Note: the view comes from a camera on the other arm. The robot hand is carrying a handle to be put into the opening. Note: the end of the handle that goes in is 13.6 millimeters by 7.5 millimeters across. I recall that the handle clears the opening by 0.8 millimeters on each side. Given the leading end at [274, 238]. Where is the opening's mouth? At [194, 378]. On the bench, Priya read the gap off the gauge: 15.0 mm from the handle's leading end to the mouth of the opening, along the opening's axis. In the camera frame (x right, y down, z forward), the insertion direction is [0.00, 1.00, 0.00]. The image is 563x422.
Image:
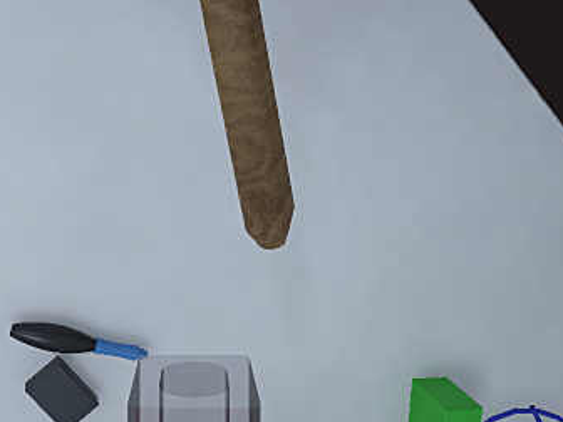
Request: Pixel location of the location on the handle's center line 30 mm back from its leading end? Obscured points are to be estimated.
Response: [243, 72]
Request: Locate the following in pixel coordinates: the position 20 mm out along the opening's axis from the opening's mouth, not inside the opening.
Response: [194, 229]
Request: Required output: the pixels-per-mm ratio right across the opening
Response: 7.4
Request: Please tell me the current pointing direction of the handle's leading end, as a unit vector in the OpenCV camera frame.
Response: [0.20, 0.93, 0.32]
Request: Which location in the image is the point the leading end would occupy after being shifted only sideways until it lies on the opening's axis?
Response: [194, 266]
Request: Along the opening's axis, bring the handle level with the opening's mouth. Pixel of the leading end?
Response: [274, 324]
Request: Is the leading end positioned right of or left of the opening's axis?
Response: Right
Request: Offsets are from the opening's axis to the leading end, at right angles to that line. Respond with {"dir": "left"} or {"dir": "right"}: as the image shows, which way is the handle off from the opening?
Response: {"dir": "right"}
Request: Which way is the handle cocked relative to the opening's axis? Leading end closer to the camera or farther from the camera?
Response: Farther
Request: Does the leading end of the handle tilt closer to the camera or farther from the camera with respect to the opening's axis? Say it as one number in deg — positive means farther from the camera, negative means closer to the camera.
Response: 20
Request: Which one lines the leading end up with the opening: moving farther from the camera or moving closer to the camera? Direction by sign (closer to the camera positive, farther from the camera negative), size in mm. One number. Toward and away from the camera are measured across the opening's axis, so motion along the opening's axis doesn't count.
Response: 30
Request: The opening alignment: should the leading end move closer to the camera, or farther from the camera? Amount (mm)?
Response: Closer, 30 mm
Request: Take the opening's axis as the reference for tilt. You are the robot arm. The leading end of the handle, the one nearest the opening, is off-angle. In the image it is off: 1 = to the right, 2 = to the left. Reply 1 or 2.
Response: 1
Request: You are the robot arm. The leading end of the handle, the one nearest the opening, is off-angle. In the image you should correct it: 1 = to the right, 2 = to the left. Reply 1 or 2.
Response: 2
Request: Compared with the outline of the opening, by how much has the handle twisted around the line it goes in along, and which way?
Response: Clockwise, 18°.
